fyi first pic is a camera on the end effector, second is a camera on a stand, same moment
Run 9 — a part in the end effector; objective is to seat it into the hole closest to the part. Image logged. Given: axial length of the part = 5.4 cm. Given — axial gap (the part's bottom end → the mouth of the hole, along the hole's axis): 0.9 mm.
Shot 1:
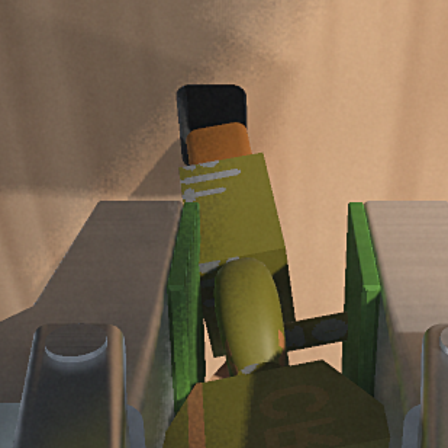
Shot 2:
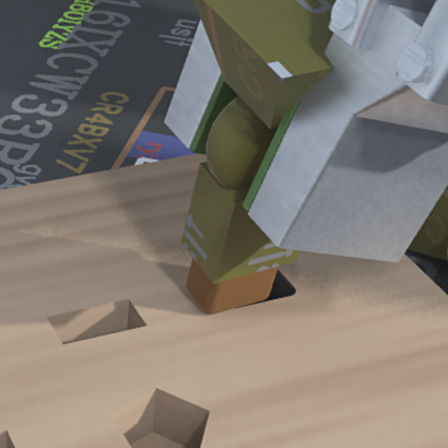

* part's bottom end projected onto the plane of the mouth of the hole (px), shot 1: (222, 158)
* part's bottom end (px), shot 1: (221, 163)
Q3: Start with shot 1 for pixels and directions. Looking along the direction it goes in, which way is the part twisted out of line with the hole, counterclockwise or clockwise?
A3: It's twisted 6° counterclockwise out of line.
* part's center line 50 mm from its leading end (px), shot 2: (299, 37)
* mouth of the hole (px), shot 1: (213, 128)
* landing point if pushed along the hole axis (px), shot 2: (226, 296)
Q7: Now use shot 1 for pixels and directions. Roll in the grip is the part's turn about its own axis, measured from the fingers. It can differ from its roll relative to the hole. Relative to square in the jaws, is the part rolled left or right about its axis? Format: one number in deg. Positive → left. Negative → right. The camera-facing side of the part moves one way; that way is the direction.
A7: 6
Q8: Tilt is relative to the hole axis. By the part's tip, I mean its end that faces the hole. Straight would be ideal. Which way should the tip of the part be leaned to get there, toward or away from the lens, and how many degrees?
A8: Toward the lens, 4°
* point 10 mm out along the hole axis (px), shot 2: (257, 238)
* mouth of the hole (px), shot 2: (251, 287)
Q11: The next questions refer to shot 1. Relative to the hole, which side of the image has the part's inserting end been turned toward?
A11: Left
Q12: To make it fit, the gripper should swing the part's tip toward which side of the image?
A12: Right
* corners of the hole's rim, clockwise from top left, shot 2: (204, 281), (274, 266), (298, 293), (226, 309)
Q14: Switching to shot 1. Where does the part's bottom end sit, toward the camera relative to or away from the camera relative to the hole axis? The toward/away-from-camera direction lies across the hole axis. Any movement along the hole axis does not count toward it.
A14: away
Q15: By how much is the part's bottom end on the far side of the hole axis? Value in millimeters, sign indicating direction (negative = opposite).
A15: 5
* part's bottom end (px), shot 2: (226, 292)
